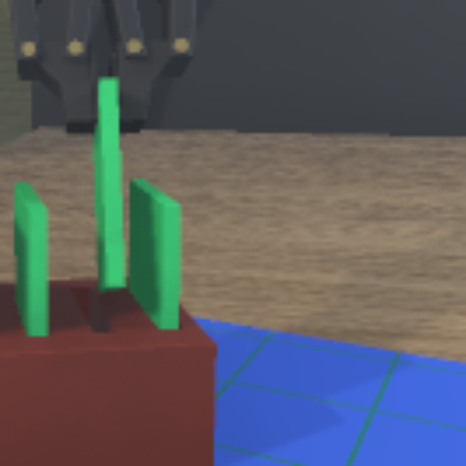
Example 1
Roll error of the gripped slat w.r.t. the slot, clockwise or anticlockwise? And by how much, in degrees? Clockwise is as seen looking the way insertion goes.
Clockwise, 7°

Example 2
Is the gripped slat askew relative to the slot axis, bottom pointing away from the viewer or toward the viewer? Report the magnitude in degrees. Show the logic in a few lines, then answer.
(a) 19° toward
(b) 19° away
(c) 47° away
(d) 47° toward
If it were straight, the gripped slat would be seen about 73° from end-on
It's seen about 92° from end-on
Its upper end leans 92 - 73 = 19° away from the viewer, so its bottom points toward the viewer
Answer: a
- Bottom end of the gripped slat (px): (110, 289)
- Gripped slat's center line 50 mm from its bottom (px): (105, 136)
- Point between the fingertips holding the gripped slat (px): (104, 127)
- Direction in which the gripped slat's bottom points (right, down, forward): [0.02, 0.98, -0.18]
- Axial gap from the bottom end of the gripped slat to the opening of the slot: 7.5 mm
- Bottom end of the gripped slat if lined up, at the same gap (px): (91, 285)
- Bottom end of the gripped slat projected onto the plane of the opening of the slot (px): (110, 311)
